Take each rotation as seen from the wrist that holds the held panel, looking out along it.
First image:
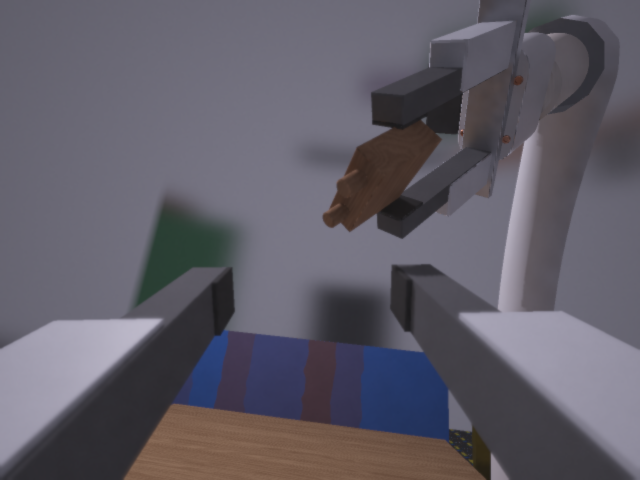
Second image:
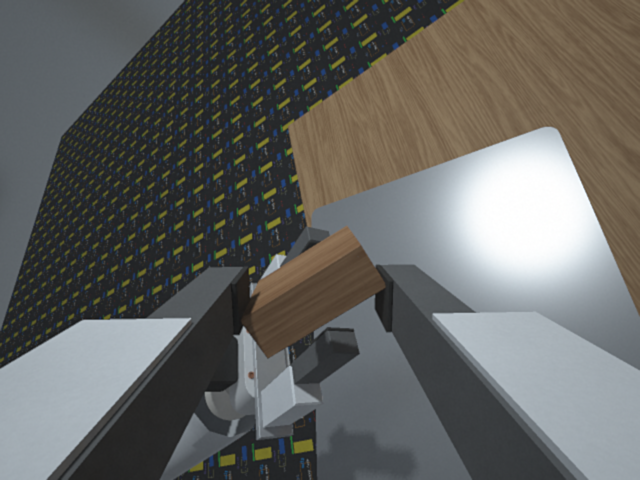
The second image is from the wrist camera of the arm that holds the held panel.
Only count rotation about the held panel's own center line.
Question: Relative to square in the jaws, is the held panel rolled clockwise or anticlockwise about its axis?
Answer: anticlockwise

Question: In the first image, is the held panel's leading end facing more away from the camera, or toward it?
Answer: toward
